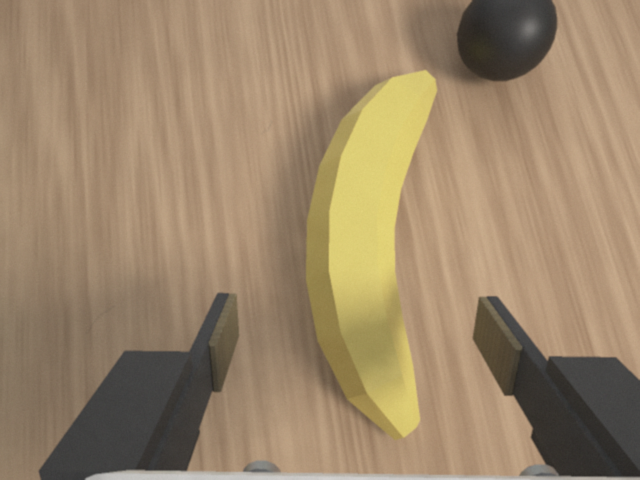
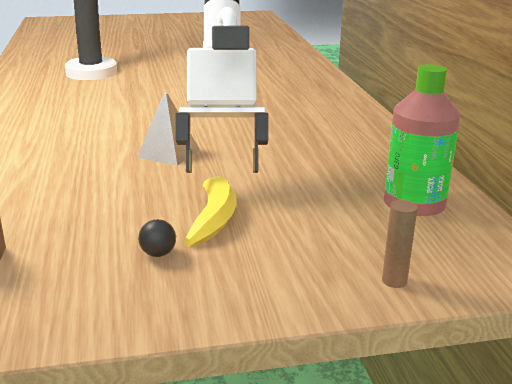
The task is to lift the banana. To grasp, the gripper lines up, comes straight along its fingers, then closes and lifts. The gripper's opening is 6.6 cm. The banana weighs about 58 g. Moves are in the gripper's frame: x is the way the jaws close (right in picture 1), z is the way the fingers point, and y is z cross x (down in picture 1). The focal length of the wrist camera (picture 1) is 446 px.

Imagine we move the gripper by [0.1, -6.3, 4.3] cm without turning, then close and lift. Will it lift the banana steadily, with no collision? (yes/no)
no

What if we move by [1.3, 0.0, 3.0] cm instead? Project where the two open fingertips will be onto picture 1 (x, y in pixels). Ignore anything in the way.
[292, 270] and [486, 272]

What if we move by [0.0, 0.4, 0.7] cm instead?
[243, 315] and [466, 318]
